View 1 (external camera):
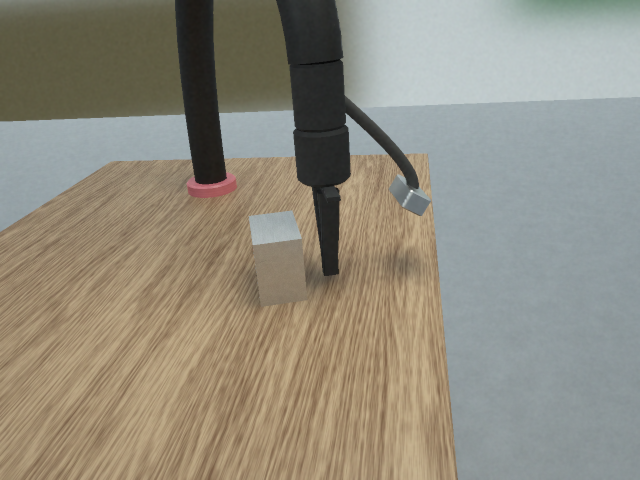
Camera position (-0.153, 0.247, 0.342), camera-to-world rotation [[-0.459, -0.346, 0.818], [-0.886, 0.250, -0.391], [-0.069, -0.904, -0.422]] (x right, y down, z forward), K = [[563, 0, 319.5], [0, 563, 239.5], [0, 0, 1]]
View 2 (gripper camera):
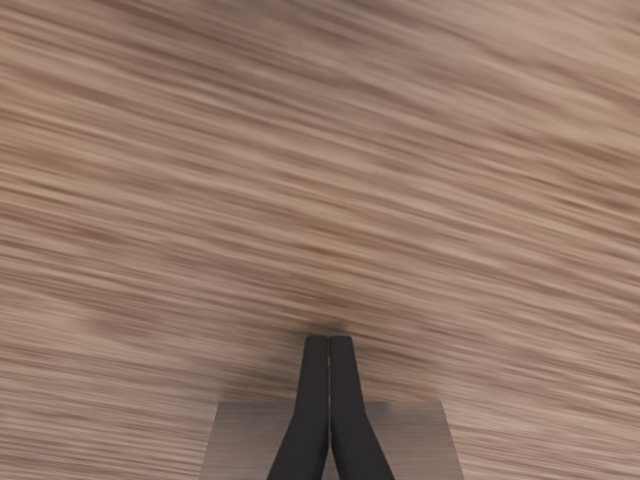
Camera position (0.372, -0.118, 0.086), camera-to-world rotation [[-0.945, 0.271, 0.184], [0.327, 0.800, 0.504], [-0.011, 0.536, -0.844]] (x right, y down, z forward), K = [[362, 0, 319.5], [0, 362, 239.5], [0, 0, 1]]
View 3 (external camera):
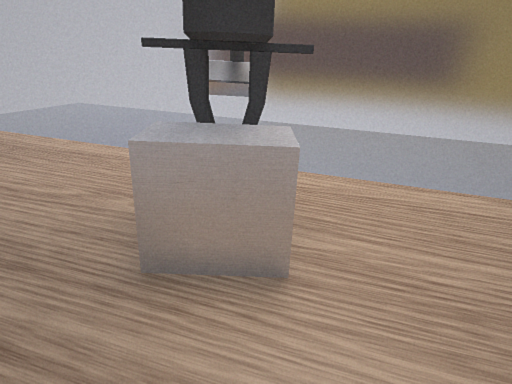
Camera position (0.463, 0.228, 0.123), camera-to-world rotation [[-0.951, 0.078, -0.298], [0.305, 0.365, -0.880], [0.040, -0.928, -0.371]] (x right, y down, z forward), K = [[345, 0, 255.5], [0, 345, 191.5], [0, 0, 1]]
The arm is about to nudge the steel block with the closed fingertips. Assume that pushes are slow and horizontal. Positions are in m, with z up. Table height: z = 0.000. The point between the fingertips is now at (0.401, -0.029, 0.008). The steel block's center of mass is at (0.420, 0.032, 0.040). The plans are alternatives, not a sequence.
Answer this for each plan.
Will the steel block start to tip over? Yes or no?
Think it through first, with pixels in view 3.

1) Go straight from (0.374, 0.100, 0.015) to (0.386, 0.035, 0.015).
Center of mass: (219, 195)
Path: (335, 280) to (270, 227)
The push is 0.015 m up, and the edge of the base is 0.051 m past the center of mass.
Tipping takes table friction over about 3.4, and most tables have less.
Answer: No

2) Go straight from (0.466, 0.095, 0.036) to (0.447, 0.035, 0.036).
Center of mass: (219, 195)
Path: (146, 267) to (177, 207)
The push is 0.036 m up, and the edge of the base is 0.032 m past the center of mass.
Tipping takes table friction over about 0.9, and most tables have less.
Answer: No
